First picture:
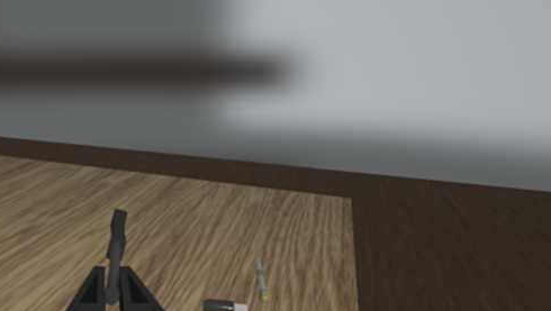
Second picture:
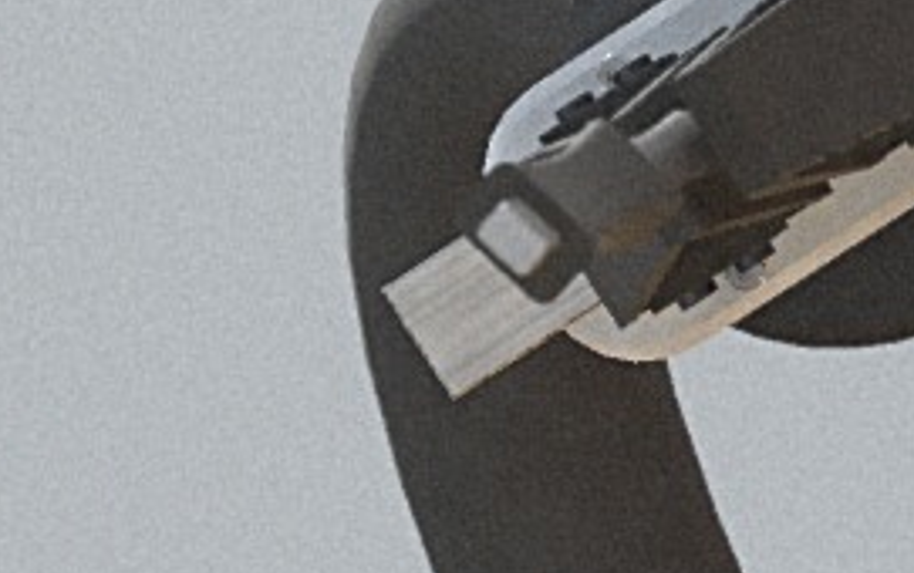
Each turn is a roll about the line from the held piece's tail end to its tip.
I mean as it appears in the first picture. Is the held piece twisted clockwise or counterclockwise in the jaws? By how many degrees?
clockwise, 14.2°
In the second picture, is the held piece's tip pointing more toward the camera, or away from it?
toward
